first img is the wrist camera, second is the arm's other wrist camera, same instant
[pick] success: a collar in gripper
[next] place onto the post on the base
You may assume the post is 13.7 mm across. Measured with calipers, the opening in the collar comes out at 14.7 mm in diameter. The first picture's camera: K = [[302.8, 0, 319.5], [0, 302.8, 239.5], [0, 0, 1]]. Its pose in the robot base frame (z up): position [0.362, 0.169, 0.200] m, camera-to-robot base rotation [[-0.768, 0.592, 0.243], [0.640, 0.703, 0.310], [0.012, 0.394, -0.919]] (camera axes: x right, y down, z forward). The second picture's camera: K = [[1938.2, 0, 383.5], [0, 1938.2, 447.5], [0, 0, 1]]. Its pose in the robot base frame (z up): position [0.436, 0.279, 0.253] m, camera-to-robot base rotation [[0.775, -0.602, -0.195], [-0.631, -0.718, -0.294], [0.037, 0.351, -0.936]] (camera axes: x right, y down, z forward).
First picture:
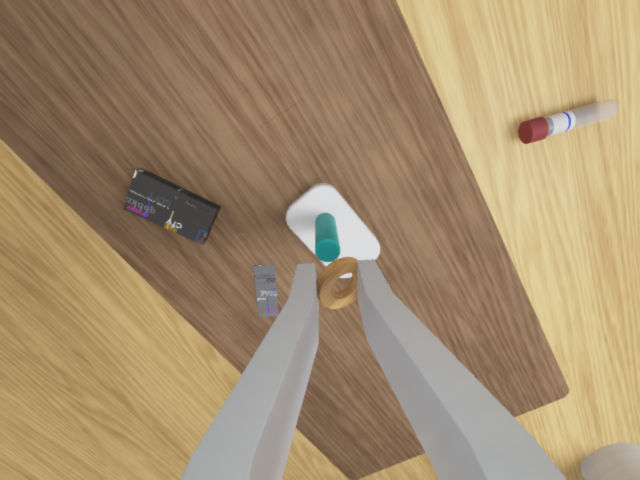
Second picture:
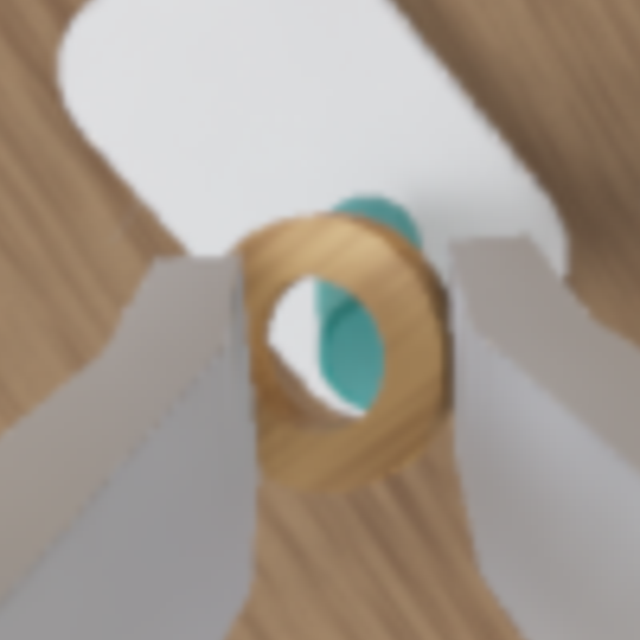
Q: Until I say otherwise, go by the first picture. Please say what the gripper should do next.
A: Tilt the collar's back end 25° left and 12° closer to the camera, pivoting on its leading end. Move the collar 4.0 mm left and 7.0 mm closer to the camera. Then guide it straight on.
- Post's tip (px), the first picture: (327, 251)
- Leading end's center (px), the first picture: (339, 279)
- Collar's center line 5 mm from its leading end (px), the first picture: (344, 286)
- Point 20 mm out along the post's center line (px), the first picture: (329, 270)
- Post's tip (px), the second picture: (379, 355)
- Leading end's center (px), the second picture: (337, 348)
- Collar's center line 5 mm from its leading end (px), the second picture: (314, 355)
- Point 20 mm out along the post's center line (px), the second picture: (387, 418)
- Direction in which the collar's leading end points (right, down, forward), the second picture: [0.41, -0.18, 0.89]
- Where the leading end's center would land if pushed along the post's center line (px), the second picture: (334, 296)
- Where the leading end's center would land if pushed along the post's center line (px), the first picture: (336, 262)

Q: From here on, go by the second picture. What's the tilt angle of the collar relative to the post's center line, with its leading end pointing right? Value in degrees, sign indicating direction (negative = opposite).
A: 26

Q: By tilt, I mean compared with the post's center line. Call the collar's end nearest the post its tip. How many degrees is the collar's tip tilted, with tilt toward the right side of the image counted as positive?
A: 26°

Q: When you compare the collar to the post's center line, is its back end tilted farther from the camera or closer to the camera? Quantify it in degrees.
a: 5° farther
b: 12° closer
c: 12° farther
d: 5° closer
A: b

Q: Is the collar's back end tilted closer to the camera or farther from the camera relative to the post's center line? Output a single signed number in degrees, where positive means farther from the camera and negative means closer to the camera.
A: -12
